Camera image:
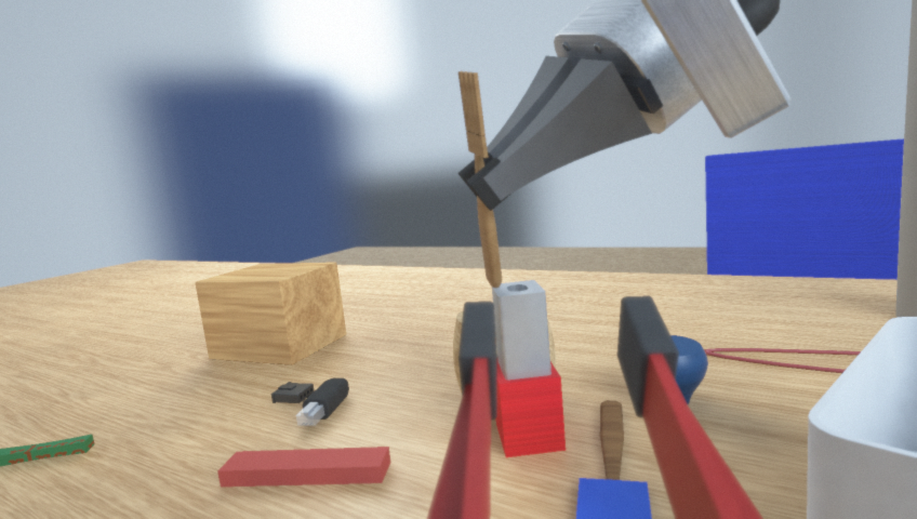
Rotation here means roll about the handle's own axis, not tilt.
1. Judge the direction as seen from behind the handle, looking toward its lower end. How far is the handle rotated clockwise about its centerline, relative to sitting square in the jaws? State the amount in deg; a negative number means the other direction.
-9

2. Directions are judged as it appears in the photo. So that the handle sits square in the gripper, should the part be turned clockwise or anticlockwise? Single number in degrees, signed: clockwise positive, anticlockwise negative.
9
